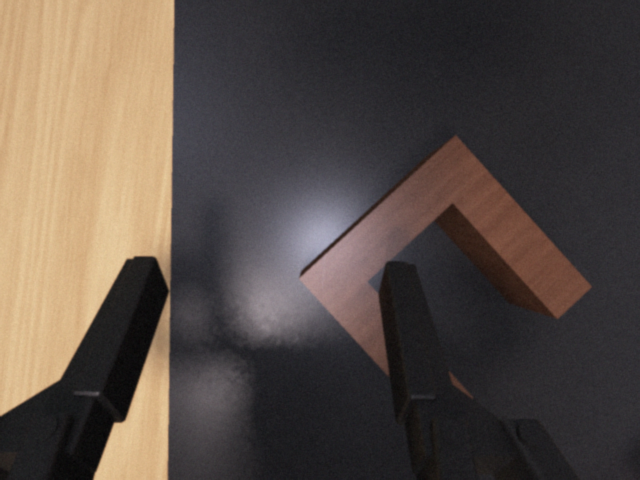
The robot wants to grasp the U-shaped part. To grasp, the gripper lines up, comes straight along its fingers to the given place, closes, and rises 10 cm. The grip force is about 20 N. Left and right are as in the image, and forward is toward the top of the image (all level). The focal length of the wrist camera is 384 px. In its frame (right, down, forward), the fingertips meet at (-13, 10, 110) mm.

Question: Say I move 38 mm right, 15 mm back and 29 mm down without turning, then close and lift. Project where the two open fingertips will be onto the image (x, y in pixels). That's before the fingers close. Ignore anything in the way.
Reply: (300, 307) and (470, 310)

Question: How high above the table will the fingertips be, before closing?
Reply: 23 mm

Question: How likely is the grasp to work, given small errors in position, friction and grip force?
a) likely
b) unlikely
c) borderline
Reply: a

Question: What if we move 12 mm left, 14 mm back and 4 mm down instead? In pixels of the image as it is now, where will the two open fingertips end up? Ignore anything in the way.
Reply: (128, 321) and (339, 324)

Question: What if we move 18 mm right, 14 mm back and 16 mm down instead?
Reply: (239, 311) and (428, 315)
